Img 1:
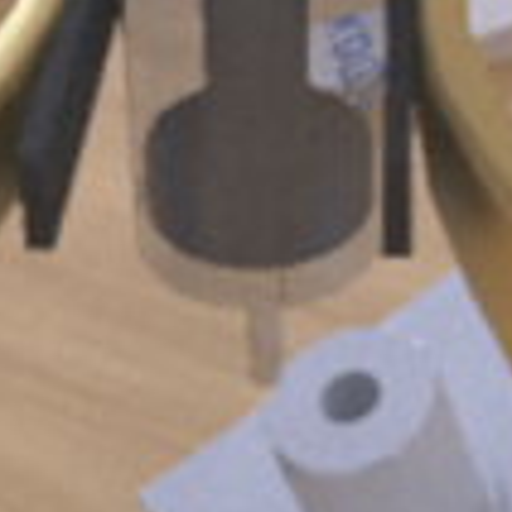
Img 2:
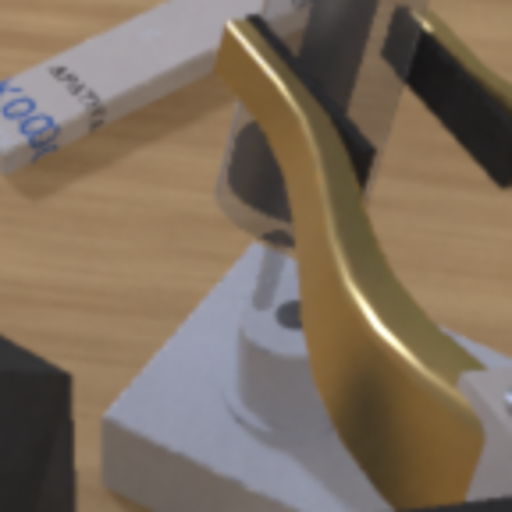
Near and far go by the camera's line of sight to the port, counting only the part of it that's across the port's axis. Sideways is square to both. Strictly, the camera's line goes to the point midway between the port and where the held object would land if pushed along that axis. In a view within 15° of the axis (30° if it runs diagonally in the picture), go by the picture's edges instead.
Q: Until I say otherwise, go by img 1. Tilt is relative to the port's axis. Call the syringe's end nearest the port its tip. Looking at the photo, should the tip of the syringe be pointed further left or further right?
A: It should be pointed further right.

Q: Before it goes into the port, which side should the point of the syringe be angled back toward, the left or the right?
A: It should be angled back toward the right.

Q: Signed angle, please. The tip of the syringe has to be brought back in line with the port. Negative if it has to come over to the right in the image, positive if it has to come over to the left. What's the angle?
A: -17.2°

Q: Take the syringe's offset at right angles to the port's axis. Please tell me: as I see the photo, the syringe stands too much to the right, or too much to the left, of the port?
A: Too much to the left

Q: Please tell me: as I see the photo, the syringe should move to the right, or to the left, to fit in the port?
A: To the right

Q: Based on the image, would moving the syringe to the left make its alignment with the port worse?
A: Yes
